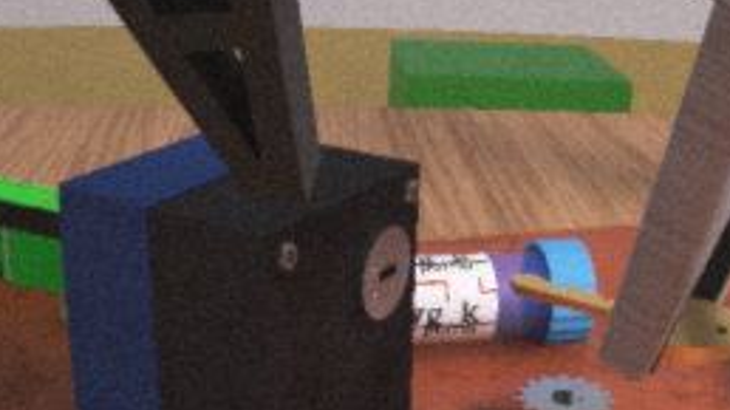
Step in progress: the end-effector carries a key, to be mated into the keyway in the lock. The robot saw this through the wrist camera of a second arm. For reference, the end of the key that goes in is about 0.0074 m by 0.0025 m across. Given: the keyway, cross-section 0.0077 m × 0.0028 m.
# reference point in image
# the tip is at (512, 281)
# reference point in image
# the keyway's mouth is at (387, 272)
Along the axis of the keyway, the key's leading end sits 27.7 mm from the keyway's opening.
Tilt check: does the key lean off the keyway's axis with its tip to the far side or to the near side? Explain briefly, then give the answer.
If it were straight, the key would be seen about 69° from end-on
It's seen about 64° from end-on
Its back end leans 69 - 64 = 5° to the near side, so its tip points to the far side
=> Far side
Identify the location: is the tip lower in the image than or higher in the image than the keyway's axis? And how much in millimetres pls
4.7 mm higher
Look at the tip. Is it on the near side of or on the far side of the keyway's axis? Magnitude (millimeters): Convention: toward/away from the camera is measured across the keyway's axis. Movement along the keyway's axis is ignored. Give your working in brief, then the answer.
Tip at (512, 281), keyway at (387, 272)
Gap along the axis ≈ 27.7 mm
Pushed straight in, it lands at (404, 256)
Its miss has a component of 13.1 px to the far side
Scale that way ≈ 1.96 px/mm
Offset = 13.1 / 1.96 = 6.7 mm
=> 6.7 mm to the far side
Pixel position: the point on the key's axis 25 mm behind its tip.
(612, 308)
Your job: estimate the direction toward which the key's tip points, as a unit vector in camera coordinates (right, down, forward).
[-0.90, -0.23, 0.37]
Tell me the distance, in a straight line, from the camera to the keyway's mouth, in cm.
26.9 cm
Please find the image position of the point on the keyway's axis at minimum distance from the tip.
(496, 299)
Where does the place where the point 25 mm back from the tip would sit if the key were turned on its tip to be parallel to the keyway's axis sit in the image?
(616, 305)
